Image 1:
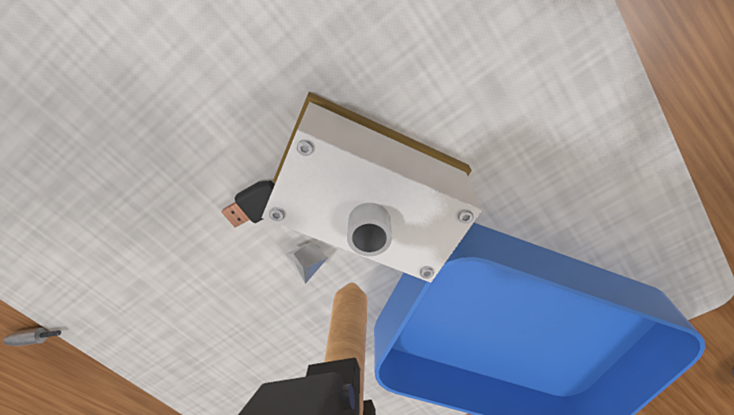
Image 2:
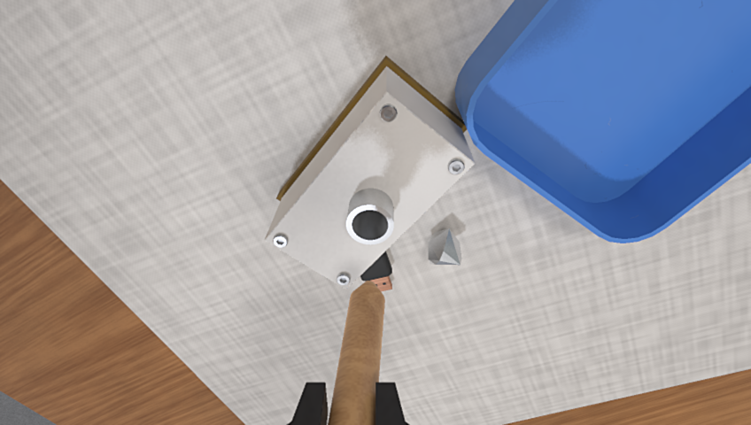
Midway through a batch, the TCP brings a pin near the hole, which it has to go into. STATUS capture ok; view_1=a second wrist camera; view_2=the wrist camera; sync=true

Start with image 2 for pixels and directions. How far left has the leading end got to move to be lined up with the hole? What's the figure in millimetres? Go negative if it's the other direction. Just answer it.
+1.1

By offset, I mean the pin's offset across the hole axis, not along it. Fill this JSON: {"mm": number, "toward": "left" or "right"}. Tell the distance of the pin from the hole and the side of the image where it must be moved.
{"mm": 1.1, "toward": "left"}

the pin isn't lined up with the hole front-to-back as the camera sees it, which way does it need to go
forward, toward the camera

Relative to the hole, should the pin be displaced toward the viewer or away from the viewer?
Toward the viewer

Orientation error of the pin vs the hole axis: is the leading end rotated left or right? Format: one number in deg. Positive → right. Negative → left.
+3
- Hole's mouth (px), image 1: (369, 238)
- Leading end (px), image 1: (351, 287)
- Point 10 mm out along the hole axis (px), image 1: (369, 252)
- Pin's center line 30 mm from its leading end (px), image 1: (345, 350)
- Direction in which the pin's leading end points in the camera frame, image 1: [0.03, -0.46, 0.89]
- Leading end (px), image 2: (369, 285)
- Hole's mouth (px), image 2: (370, 225)
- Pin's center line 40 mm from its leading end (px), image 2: (356, 384)
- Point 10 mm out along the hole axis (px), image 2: (369, 239)
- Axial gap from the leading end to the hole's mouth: 28.3 mm
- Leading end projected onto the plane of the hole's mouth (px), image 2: (371, 238)
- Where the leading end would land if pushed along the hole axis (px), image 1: (354, 242)

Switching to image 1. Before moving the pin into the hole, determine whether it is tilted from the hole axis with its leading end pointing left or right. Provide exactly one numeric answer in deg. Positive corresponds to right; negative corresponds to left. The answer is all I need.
+1
